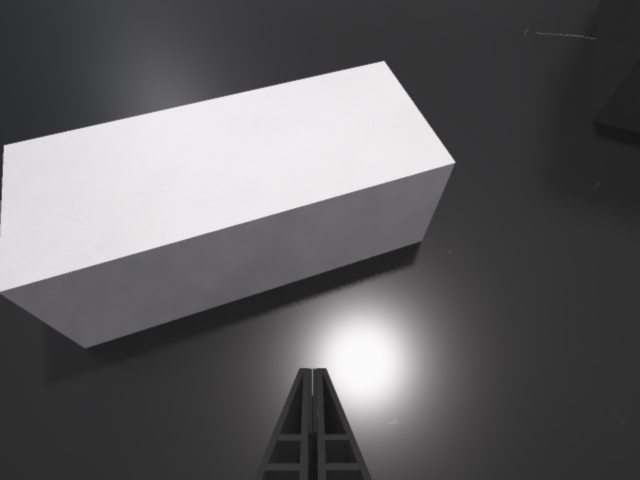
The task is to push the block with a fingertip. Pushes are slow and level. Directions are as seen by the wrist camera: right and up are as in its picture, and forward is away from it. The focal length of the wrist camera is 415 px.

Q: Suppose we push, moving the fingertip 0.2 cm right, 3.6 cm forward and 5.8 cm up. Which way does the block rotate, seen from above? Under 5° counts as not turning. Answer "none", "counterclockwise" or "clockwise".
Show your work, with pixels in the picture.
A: The push goes from [312, 393] to [319, 201].
In the picture, it goes mostly up.
The center of mass is at [240, 199]. Projected to the push's height, it's at [245, 222].
The push's line passes right of the center of mass.
Pushing up, right of the center of mass, turns it counterclockwise.
Answer: counterclockwise
